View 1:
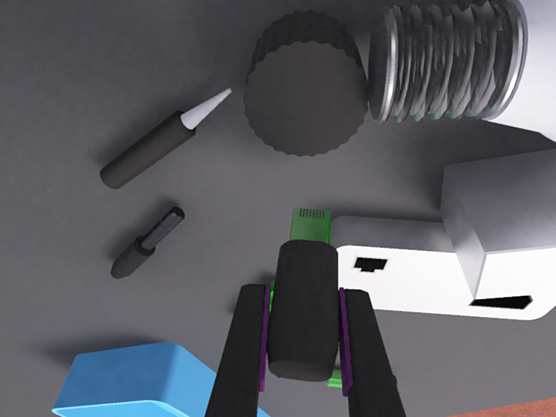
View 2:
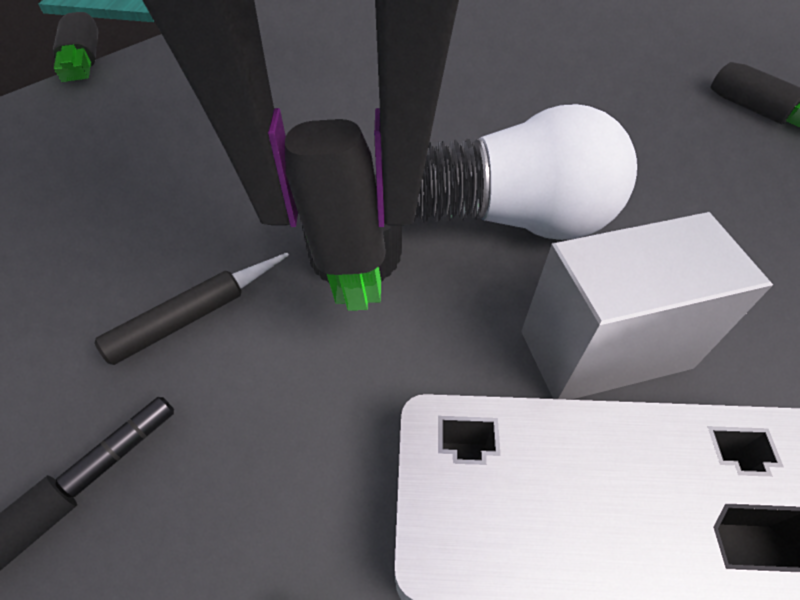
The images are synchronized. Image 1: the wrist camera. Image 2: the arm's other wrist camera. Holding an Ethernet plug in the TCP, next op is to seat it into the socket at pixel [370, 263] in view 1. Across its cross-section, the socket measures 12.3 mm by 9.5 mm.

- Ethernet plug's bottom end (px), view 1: (311, 215)
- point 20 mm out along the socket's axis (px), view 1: (378, 308)
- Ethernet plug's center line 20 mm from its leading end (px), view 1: (307, 267)
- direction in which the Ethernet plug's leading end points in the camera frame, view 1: [0.12, -0.70, 0.70]
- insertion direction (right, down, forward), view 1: [0.05, -0.70, 0.71]
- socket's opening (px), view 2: (468, 435)
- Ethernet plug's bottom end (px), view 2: (358, 293)
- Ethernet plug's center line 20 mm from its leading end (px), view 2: (346, 241)
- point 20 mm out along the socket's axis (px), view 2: (479, 397)
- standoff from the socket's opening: 8.8 mm
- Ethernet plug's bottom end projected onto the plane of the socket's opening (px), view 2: (360, 312)
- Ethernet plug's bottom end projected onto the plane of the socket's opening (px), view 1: (310, 196)
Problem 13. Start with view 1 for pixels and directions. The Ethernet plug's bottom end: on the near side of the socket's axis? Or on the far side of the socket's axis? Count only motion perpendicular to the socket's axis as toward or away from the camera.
near side
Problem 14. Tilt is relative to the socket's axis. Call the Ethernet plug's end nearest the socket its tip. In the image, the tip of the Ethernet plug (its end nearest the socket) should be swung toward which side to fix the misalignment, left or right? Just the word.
left
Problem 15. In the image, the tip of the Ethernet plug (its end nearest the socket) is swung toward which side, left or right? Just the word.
right
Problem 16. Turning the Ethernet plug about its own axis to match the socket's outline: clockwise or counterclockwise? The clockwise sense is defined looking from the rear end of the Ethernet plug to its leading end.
clockwise
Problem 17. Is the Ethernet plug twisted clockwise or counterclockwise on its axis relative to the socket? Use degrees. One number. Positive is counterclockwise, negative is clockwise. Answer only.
2
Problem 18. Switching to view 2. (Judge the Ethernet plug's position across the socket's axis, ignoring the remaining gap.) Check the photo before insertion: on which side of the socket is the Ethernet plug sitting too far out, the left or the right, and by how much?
The left, 28.3 mm
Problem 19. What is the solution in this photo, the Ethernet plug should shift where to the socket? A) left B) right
B
